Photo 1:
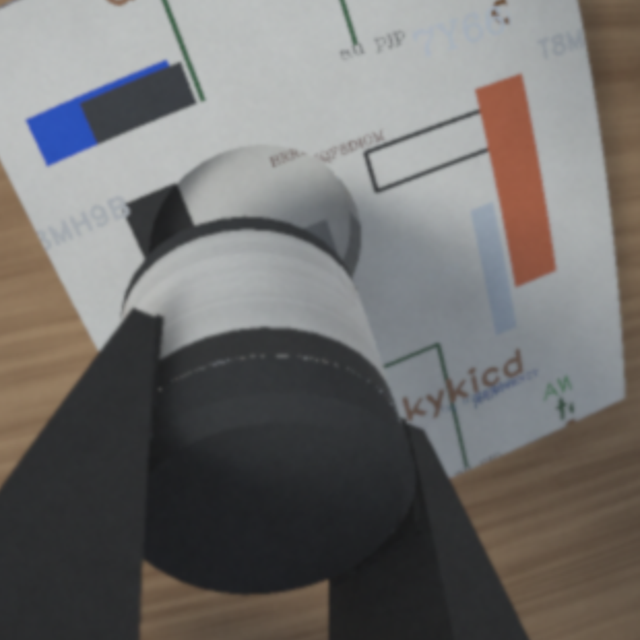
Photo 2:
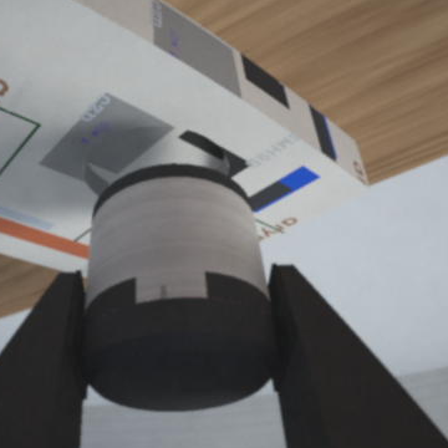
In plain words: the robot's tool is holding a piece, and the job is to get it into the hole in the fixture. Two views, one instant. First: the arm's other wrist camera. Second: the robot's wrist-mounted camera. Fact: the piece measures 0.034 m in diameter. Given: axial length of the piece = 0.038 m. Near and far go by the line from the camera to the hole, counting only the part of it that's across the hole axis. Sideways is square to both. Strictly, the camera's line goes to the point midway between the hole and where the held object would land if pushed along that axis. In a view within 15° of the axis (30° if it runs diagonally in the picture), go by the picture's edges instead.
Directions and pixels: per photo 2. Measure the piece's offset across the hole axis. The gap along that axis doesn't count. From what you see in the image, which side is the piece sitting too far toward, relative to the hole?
The right
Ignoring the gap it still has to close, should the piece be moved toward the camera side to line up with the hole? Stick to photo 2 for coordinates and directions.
No
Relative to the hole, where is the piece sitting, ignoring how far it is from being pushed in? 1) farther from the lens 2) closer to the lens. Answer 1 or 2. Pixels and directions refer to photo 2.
2
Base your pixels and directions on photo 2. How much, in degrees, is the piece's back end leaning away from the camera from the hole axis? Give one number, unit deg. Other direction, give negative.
-10
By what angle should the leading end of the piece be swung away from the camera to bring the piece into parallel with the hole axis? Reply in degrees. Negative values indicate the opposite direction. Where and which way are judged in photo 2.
-10
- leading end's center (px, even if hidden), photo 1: [239, 311]
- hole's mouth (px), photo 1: [257, 249]
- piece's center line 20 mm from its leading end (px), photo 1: [252, 406]
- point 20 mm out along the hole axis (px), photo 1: [285, 305]
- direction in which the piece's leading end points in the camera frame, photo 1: [-0.11, -0.63, 0.77]
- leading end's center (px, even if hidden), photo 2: [172, 215]
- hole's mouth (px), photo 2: [156, 173]
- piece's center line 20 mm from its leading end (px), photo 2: [176, 295]
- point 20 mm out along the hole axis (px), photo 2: [158, 248]
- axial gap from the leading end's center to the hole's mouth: 14.8 mm
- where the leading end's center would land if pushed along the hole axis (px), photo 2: [169, 159]
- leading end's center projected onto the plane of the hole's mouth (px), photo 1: [223, 270]
